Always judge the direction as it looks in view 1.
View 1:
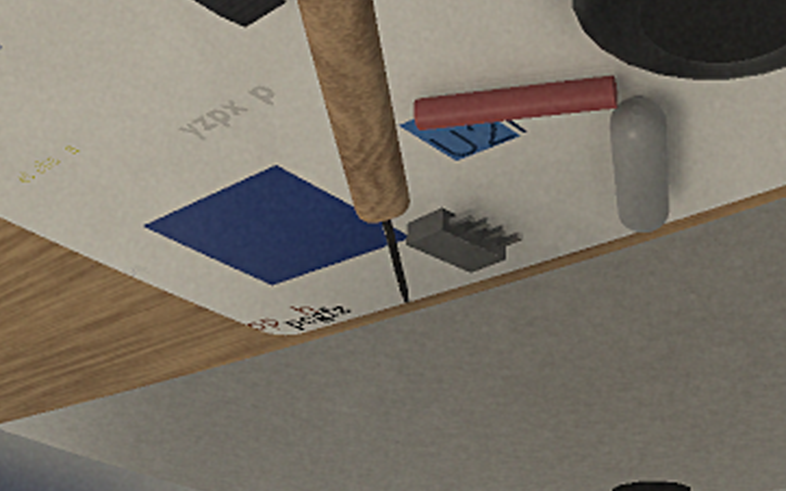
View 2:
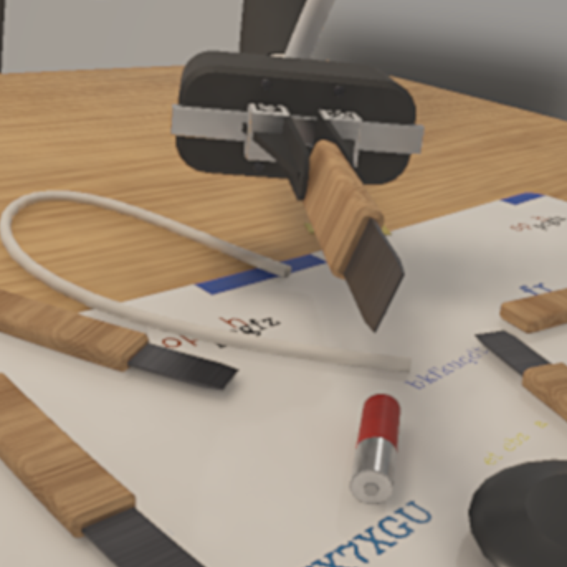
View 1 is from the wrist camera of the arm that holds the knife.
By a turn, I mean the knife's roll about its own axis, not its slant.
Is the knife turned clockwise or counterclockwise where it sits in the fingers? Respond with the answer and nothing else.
Counterclockwise

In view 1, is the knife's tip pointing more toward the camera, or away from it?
Away

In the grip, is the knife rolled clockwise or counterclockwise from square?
Counterclockwise
